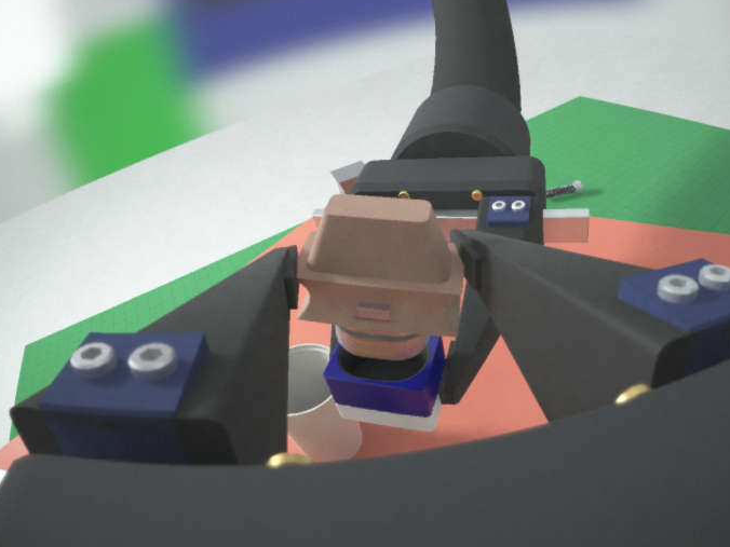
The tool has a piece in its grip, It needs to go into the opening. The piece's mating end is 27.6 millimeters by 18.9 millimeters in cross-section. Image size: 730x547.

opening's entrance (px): [382, 354]
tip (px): [382, 335]
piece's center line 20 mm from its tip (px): [380, 287]
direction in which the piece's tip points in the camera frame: [0.00, 0.89, 0.46]
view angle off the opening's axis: 43°
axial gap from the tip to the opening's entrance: 11.0 mm
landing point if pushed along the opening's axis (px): [389, 359]
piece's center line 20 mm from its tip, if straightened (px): [368, 285]
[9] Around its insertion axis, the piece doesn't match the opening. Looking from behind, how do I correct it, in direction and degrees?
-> Clockwise by 8°
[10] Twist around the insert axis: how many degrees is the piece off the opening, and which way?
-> 8°, counterclockwise
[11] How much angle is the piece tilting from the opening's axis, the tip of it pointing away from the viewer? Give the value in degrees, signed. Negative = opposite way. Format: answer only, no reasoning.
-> 4
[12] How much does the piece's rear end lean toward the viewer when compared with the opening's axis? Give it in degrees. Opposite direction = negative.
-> 4
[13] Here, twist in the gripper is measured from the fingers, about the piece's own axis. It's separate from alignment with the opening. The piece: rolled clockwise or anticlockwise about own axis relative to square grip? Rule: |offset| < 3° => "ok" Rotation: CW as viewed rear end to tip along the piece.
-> clockwise
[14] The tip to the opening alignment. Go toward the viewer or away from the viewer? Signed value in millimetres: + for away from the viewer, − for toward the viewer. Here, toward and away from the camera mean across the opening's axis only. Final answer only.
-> 3.0
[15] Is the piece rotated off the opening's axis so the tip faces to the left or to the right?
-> left
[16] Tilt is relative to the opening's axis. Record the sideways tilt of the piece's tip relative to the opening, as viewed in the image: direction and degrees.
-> Left, 9°
